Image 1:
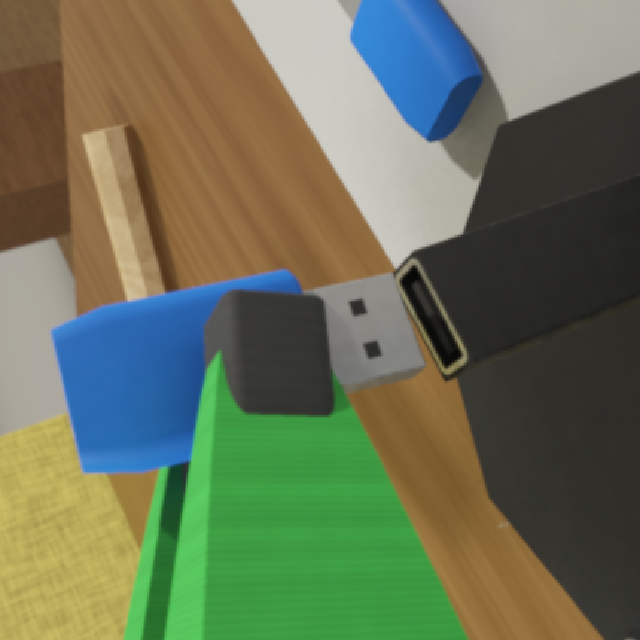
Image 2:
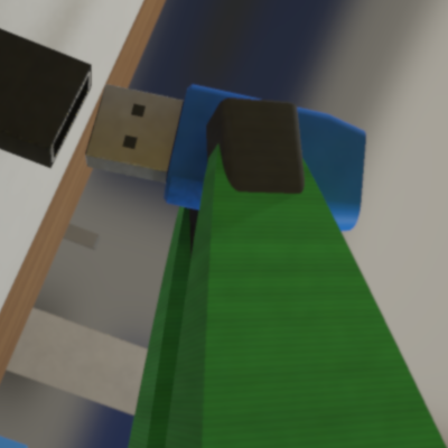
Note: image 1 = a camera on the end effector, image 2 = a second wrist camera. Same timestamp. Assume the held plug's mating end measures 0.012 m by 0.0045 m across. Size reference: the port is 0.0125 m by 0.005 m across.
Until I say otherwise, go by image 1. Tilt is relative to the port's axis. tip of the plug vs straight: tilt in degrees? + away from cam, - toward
-6°
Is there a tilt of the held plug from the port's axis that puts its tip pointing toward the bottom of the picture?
Yes
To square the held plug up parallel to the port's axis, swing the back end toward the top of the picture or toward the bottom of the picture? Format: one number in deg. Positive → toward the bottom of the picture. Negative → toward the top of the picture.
7
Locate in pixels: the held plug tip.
(403, 325)
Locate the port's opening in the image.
(430, 316)
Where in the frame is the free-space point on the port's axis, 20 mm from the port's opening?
(284, 371)
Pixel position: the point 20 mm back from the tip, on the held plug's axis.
(242, 361)
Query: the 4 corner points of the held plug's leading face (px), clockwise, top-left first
(393, 271), (427, 366), (413, 378), (381, 287)
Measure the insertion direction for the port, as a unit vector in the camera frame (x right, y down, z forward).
[0.89, -0.32, 0.33]
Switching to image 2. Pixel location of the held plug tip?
(96, 124)
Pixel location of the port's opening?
(71, 116)
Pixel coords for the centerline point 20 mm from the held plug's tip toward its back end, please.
(228, 152)
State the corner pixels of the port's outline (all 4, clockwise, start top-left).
(88, 74), (88, 90), (53, 159), (52, 145)
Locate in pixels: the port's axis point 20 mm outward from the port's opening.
(198, 165)
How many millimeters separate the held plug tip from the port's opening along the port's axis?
4 mm
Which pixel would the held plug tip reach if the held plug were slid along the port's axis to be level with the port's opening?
(71, 115)
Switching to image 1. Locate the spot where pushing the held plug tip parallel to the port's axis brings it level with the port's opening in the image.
(429, 315)
